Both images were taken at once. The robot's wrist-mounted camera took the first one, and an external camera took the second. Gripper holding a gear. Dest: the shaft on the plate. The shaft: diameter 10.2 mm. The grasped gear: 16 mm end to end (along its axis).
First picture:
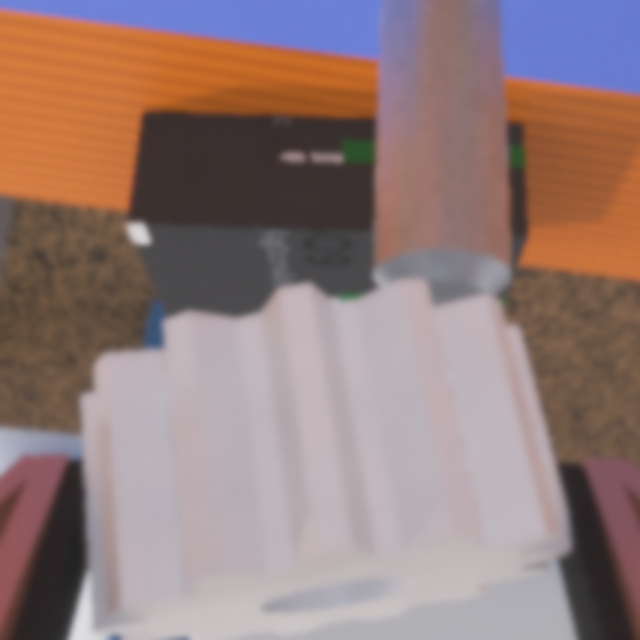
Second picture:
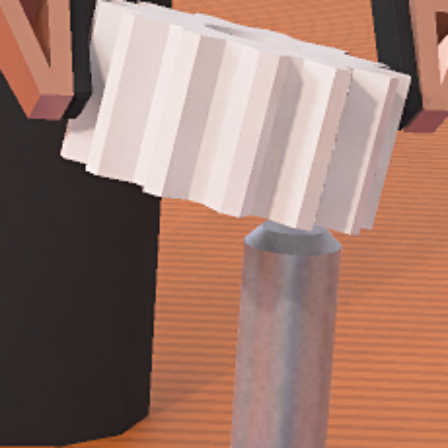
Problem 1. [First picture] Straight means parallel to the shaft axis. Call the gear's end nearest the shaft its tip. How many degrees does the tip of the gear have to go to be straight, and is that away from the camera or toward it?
2°, toward the camera

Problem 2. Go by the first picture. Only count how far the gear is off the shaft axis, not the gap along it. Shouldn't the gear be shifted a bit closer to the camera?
Yes

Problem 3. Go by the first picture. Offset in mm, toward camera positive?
-3.5 mm

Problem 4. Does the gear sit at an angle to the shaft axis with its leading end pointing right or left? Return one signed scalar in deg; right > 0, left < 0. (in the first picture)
-12

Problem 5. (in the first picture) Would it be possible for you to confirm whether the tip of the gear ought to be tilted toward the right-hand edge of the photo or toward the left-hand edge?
It ought to be tilted toward the right-hand edge.

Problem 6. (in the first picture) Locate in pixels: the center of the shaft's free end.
(442, 298)

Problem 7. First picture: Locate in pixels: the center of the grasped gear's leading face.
(304, 373)

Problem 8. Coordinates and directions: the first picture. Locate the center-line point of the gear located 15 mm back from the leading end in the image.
(336, 583)

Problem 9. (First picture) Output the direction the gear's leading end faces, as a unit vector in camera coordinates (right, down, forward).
[-0.16, -0.86, 0.48]

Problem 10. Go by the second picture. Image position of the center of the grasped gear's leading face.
(216, 189)

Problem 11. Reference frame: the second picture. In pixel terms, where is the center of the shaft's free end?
(293, 226)

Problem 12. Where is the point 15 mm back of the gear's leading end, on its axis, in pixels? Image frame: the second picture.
(252, 44)

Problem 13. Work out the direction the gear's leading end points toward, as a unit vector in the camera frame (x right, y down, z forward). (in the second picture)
[-0.24, 0.95, 0.18]

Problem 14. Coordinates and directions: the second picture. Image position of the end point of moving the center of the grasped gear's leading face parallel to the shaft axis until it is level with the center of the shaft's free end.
(213, 237)

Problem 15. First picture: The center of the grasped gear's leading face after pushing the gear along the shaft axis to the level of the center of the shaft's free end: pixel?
(308, 310)
